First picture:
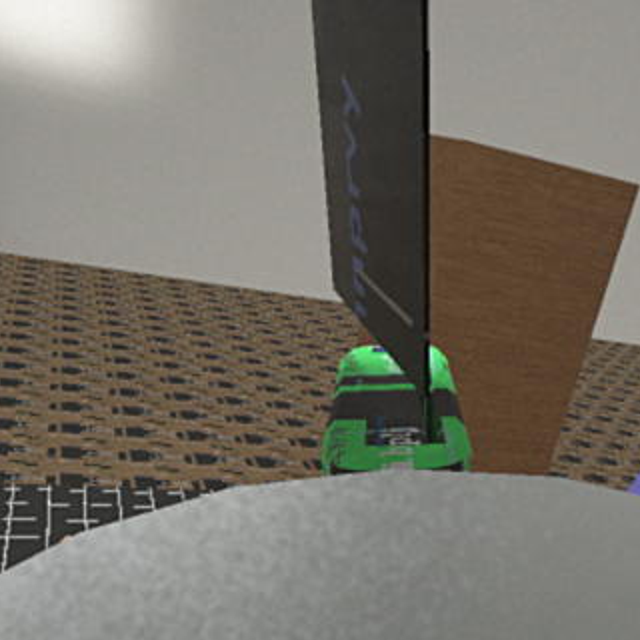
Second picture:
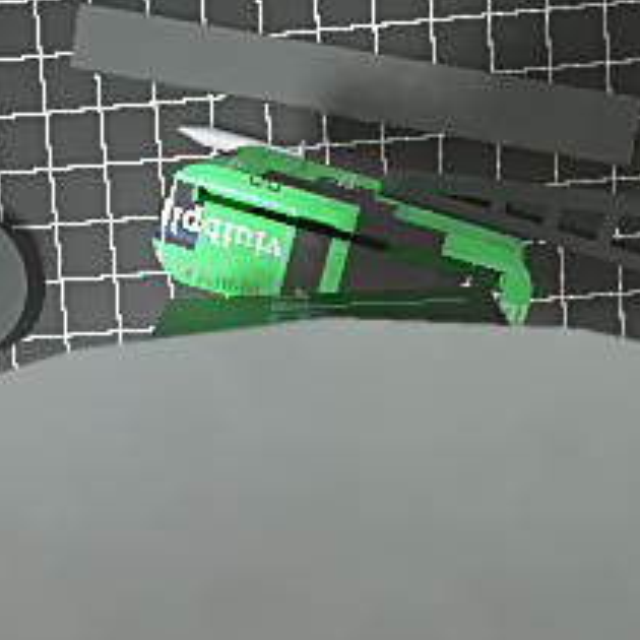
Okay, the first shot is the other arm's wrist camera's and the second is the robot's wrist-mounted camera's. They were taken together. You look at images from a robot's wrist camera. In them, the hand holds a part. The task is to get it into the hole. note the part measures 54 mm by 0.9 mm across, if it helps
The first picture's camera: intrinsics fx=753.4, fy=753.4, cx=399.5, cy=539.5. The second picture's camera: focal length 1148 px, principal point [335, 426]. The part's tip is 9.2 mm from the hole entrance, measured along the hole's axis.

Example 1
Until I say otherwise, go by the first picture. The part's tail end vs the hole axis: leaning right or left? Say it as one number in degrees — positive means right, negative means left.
0
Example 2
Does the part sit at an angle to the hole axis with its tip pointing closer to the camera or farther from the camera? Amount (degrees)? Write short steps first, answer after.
If it were straight, the part would be seen about 78° from end-on
It's seen about 70° from end-on
Its tail end leans 78 - 70 = 8° closer to the camera, so its tip points farther from the camera
Answer: farther, 8°
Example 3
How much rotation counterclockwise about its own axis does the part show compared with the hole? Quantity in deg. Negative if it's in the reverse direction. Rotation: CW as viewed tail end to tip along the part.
17
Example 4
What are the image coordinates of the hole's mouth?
[425, 387]
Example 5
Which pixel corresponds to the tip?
[373, 335]
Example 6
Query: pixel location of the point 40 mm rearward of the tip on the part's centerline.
[360, 55]
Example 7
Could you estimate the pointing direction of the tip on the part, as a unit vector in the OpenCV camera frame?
[0.03, 0.81, 0.58]
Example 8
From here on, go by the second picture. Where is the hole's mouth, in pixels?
[347, 237]
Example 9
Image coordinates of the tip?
[328, 294]
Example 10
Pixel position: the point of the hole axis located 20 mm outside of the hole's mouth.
[333, 256]
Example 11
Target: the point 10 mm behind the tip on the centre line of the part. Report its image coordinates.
[328, 309]
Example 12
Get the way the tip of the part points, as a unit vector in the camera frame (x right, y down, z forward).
[-0.01, -0.34, 0.94]
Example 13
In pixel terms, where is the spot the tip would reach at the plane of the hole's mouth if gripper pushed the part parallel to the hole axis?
[334, 284]
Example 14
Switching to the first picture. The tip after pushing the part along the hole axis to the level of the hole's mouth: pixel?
[376, 388]
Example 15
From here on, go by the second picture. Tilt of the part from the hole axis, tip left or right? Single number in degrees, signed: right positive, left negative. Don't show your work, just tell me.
-8
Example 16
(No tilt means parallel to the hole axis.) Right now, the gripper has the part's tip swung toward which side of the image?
Left
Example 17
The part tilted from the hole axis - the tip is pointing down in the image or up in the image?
up
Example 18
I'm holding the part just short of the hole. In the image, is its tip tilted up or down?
Up
